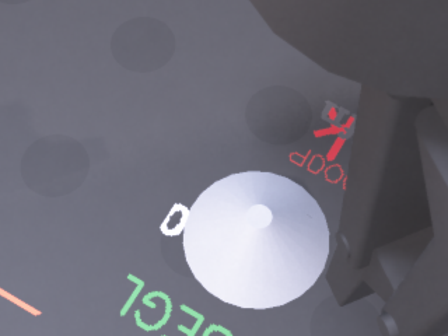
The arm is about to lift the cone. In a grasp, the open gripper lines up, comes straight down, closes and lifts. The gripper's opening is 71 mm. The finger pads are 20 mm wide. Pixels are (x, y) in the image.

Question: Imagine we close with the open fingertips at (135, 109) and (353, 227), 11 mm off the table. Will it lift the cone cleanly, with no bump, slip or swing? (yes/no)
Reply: no
